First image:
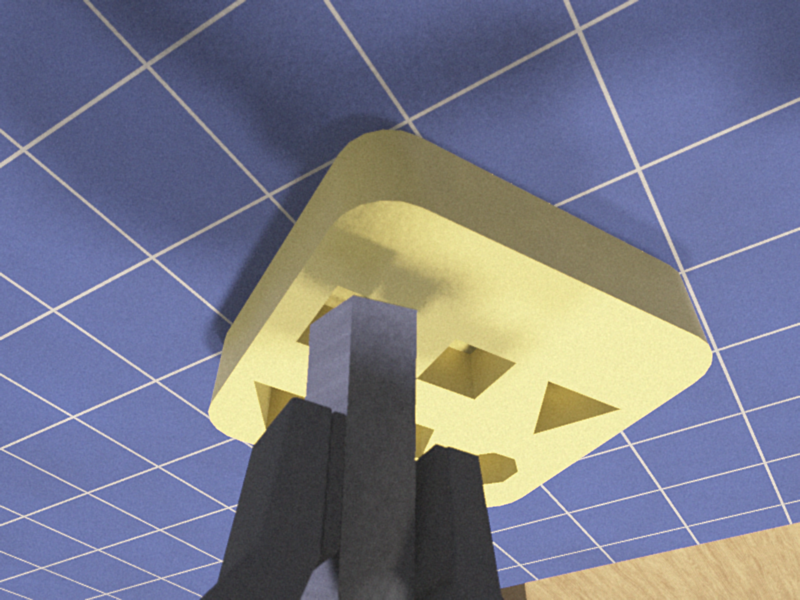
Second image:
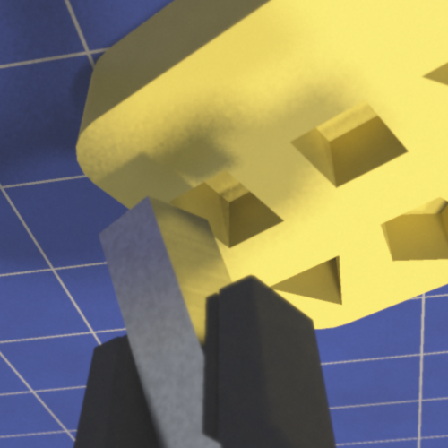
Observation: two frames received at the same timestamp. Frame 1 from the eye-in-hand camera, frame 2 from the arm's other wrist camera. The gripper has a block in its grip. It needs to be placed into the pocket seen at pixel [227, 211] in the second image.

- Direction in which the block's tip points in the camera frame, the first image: [0.02, -0.93, 0.37]
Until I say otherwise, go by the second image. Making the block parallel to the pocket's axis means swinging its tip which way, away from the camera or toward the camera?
Away
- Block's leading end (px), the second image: (154, 225)
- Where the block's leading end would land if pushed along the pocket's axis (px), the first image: (364, 271)
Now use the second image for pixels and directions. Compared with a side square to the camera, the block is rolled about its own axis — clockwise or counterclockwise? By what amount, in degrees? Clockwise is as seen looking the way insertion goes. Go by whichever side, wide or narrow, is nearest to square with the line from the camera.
33 degrees counterclockwise
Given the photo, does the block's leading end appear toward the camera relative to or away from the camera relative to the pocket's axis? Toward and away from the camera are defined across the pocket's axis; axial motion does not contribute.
Toward
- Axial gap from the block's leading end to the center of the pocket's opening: 11.6 mm
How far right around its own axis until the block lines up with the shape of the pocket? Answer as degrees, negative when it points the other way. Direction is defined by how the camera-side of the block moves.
0
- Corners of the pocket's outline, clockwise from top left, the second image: (168, 202), (225, 169), (284, 221), (229, 248)
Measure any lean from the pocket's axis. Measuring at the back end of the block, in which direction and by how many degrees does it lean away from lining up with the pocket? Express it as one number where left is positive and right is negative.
-20°
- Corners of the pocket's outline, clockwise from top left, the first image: (337, 285), (403, 311), (357, 363), (295, 341)
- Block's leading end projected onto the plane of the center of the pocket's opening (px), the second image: (158, 180)
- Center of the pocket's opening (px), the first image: (348, 327)
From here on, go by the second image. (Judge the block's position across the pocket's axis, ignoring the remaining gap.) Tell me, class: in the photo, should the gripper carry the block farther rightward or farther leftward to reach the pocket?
It should carry it farther rightward.
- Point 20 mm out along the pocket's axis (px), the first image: (343, 405)
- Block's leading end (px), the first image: (362, 316)
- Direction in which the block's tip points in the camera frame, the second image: [-0.34, -0.78, 0.53]
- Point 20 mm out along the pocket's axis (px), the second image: (227, 290)
